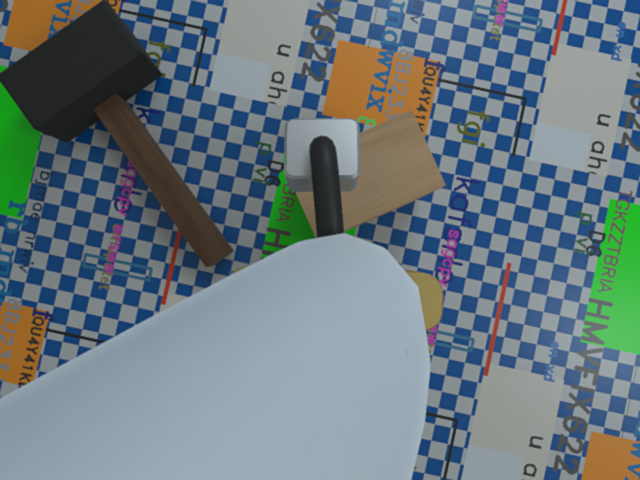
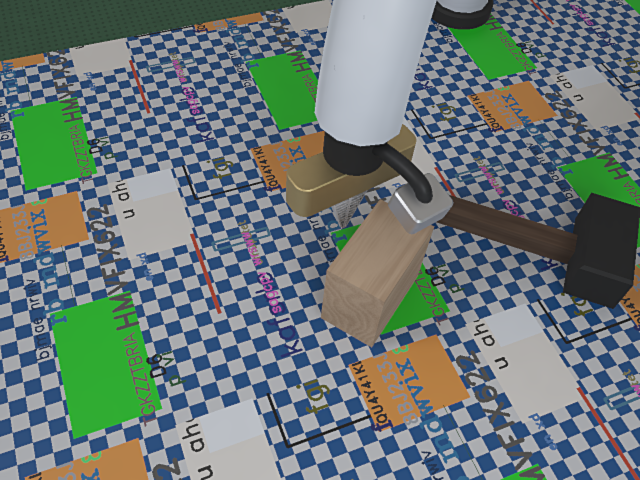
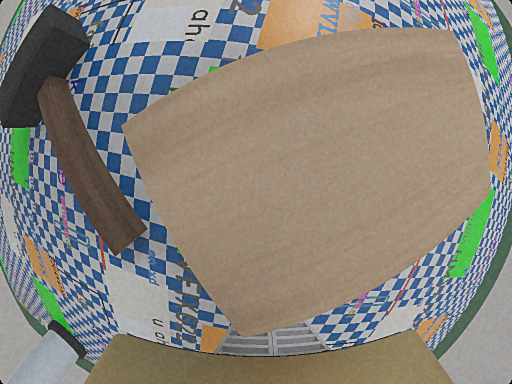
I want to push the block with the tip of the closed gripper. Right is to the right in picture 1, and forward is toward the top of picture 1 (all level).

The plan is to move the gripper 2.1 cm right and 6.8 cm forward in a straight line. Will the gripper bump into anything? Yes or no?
Yes
